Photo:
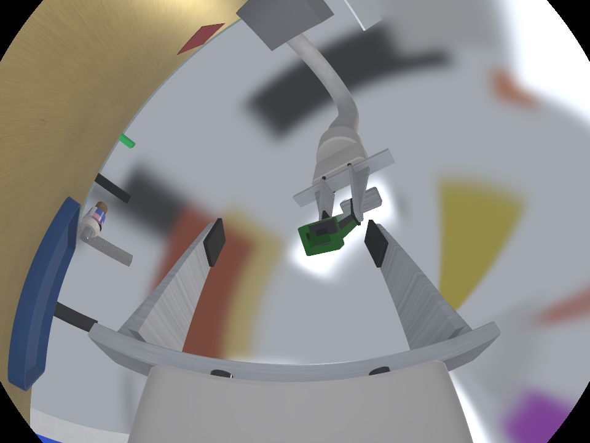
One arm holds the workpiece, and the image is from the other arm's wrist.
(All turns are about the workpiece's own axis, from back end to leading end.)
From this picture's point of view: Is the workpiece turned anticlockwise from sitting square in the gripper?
No

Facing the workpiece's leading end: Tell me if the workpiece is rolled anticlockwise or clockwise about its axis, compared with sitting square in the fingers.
Clockwise

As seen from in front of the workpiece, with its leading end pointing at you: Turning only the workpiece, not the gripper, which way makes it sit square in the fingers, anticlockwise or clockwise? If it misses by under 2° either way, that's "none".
Anticlockwise

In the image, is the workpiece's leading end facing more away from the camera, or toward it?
Toward

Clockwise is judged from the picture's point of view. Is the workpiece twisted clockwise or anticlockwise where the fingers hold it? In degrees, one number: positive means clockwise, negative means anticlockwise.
5
